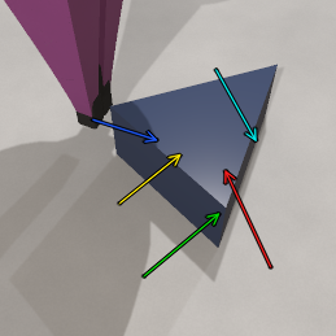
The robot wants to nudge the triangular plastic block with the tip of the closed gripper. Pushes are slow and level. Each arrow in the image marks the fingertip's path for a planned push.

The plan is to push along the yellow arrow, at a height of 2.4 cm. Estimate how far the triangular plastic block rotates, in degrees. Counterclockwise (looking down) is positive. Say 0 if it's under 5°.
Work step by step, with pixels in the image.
The push goes from [119, 203] to [179, 155].
In the image, it goes mostly right.
The center of mass is at [203, 145]. Projected to the push's height, it's at [204, 134].
The push's line passes through the center of mass.
Pushing right, through the center of mass, slides it with almost no turn.
Answer: 0
